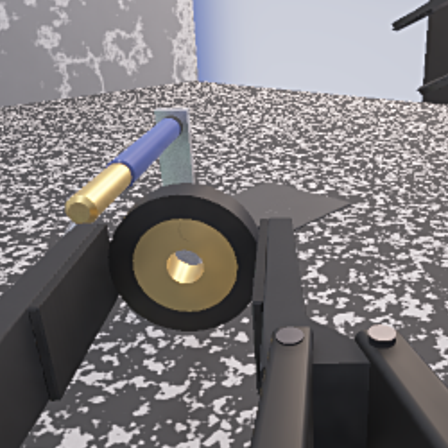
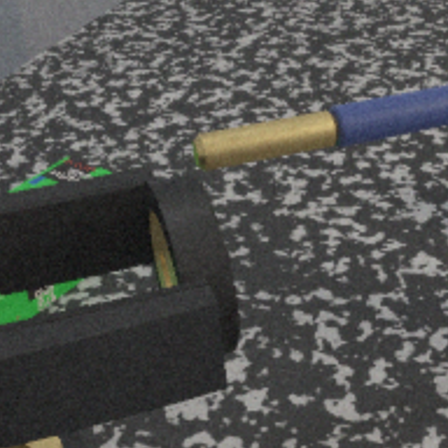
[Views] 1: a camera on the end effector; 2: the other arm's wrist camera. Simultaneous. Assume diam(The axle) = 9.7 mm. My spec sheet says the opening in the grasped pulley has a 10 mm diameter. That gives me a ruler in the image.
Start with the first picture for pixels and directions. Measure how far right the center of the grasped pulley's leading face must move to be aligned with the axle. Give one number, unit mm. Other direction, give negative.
-33.6
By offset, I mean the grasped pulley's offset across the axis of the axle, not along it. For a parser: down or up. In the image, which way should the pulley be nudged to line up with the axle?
up
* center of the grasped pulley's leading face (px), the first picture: [191, 250]
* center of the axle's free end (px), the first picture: [79, 212]
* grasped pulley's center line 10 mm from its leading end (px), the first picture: [185, 265]
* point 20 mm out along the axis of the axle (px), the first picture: [49, 240]
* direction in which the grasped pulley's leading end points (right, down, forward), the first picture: [-0.01, -0.37, 0.93]
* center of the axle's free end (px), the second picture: [195, 153]
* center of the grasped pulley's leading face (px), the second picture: [211, 262]
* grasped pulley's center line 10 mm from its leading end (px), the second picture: [168, 272]
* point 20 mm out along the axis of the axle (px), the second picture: [118, 168]
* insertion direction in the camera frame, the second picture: [0.95, -0.17, 0.27]
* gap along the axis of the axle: 5.6 mm
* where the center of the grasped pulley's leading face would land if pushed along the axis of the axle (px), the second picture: [235, 257]
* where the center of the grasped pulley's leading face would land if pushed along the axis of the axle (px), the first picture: [194, 242]
